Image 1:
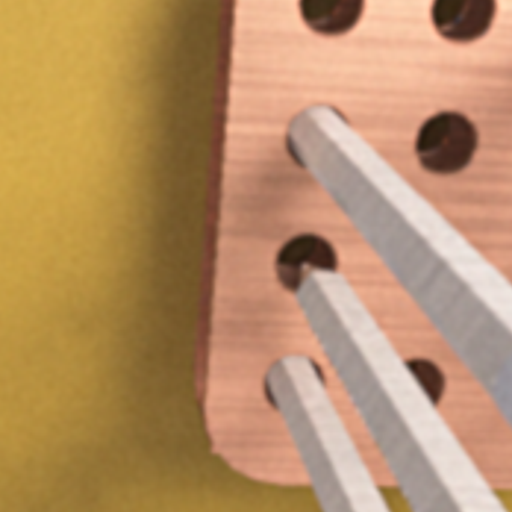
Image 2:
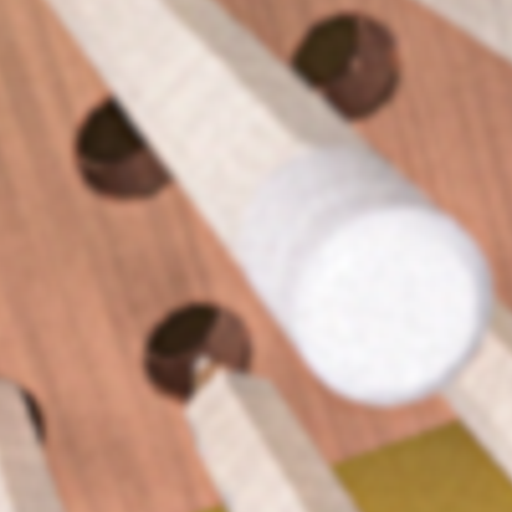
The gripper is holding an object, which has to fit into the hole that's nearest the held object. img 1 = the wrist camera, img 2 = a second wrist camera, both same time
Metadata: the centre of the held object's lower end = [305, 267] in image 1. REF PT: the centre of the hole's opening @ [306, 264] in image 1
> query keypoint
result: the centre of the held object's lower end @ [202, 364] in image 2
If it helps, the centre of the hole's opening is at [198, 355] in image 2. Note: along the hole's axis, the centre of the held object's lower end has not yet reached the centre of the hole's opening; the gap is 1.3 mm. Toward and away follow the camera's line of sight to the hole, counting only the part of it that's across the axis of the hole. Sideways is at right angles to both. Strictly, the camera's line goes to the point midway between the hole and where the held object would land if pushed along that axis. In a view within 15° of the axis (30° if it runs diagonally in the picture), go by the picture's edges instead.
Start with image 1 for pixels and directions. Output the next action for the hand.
It's lined up and straight, so slide it straight in.
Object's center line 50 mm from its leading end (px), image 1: [381, 389]
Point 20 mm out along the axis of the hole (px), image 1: [332, 306]
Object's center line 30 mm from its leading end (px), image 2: [273, 482]
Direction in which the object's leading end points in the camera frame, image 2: [-0.10, -0.37, 0.92]
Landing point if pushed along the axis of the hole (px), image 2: [200, 360]
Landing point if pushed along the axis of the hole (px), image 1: [303, 265]
